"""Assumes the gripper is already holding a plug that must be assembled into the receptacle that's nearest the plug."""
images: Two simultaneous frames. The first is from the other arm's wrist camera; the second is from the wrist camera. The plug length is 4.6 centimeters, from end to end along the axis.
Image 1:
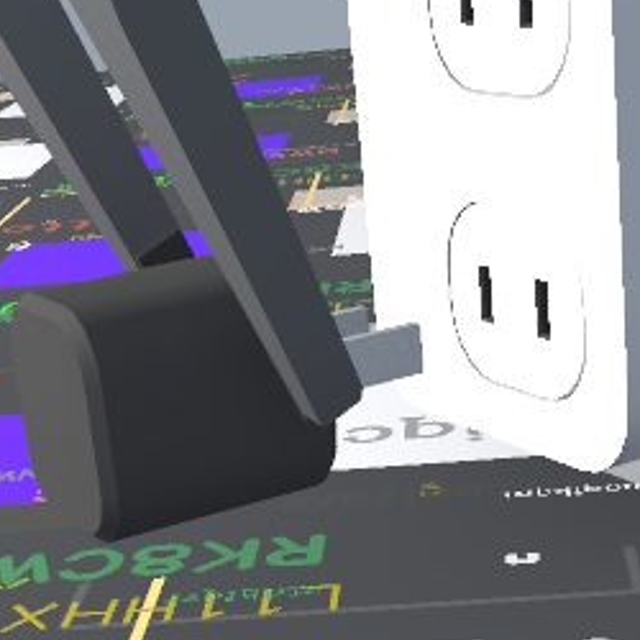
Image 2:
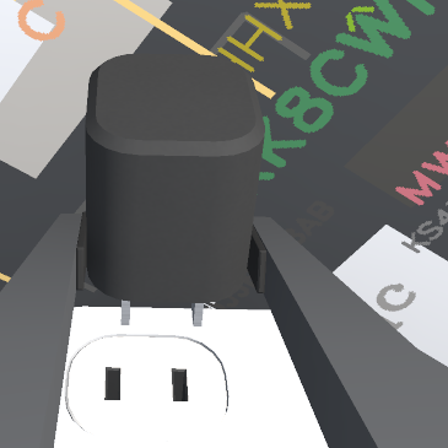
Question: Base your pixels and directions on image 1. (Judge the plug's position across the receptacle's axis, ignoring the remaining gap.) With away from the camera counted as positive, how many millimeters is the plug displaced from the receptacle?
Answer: 2.4 mm
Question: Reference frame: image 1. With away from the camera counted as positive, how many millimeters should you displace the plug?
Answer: -2.4 mm
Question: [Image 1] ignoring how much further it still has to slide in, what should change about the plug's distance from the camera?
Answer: make it closer
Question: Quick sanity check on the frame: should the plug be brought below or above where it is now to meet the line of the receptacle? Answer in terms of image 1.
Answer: Above
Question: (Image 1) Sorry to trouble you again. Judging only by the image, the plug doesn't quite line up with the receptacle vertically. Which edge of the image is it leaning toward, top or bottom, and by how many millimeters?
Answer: Bottom, 0.9 mm
